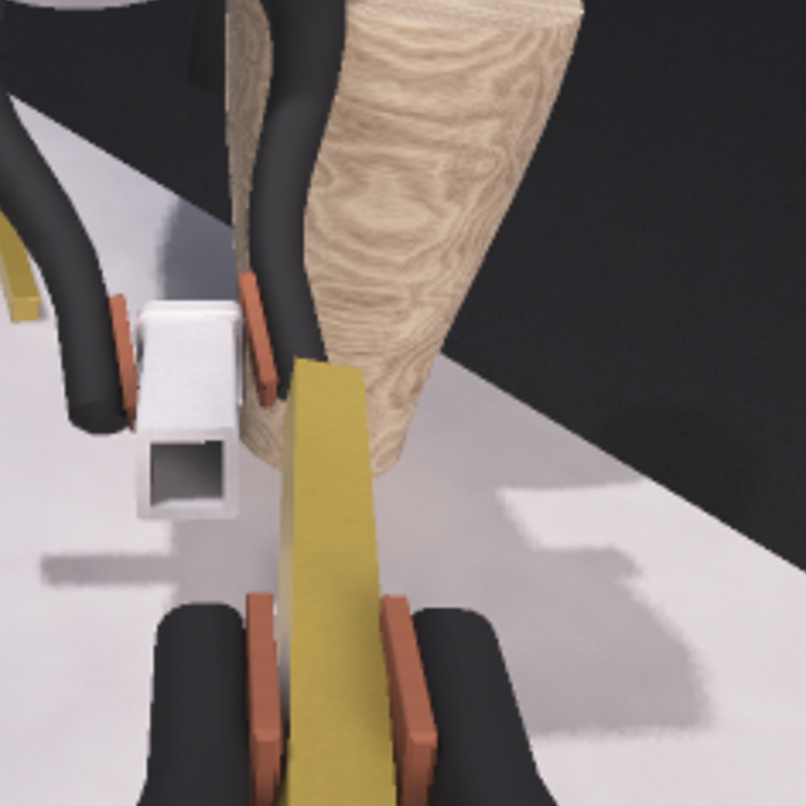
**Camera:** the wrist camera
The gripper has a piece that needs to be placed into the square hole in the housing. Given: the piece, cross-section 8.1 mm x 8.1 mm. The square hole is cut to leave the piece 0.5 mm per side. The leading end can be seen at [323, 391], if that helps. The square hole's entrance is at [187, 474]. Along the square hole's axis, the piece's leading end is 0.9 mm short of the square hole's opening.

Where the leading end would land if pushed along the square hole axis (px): [322, 387]
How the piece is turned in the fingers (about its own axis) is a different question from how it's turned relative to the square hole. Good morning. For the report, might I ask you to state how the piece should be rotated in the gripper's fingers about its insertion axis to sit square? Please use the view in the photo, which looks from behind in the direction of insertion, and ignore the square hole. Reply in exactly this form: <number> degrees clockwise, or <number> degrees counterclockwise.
8 degrees counterclockwise
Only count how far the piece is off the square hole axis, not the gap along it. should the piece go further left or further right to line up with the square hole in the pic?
further left
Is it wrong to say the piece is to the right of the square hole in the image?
No
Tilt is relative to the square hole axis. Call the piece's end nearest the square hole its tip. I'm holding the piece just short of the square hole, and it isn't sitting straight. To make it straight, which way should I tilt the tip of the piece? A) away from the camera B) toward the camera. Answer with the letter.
A
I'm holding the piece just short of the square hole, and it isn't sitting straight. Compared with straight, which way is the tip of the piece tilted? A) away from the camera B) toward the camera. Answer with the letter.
B
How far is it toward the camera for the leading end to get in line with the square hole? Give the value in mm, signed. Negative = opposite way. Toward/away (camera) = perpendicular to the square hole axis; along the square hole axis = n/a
-10.8
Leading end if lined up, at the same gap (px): [187, 478]
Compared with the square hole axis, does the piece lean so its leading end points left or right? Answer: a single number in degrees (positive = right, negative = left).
4
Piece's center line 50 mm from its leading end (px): [329, 711]
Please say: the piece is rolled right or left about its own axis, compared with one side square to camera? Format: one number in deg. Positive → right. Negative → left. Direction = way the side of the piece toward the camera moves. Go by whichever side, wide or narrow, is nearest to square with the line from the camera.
12
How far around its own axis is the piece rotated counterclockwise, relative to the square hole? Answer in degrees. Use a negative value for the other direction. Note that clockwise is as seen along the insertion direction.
-10
